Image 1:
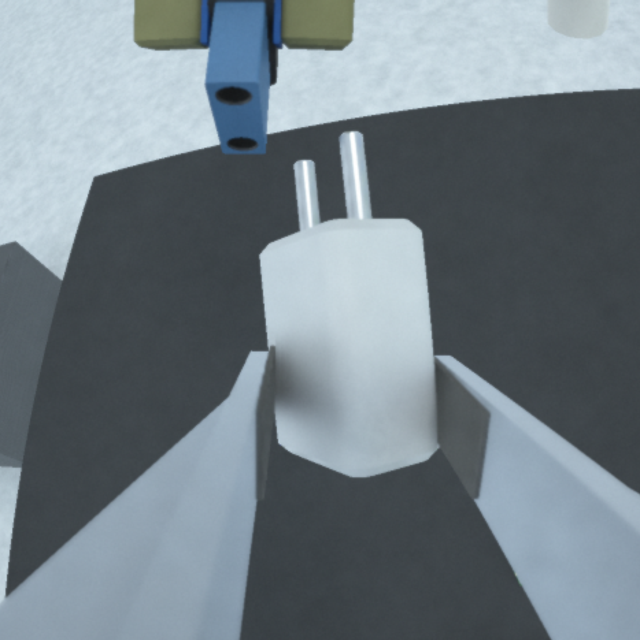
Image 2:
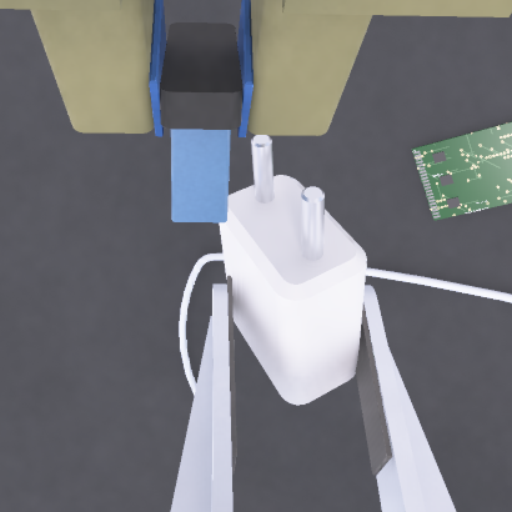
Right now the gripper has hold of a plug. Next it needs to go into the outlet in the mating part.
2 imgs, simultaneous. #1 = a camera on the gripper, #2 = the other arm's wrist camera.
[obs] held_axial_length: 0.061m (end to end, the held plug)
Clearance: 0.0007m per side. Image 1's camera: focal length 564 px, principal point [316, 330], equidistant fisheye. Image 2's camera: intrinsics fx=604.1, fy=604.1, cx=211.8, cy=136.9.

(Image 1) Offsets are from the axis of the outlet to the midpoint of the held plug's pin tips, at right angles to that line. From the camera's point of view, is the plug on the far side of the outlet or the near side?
The far side
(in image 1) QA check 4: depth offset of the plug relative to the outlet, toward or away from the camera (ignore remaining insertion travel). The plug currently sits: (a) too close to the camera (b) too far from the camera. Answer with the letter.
b
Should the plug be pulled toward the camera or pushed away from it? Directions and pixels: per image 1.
pulled
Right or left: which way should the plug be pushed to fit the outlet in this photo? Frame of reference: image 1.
It should be pushed to the left.
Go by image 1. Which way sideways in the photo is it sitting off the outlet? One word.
right
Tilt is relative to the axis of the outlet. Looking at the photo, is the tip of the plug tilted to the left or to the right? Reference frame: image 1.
To the left.
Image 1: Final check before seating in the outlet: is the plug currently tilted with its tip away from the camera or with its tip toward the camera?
It is tilted with its tip 9° toward the camera.
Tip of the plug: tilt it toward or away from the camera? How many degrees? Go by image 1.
Away, 9°
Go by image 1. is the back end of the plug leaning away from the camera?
yes
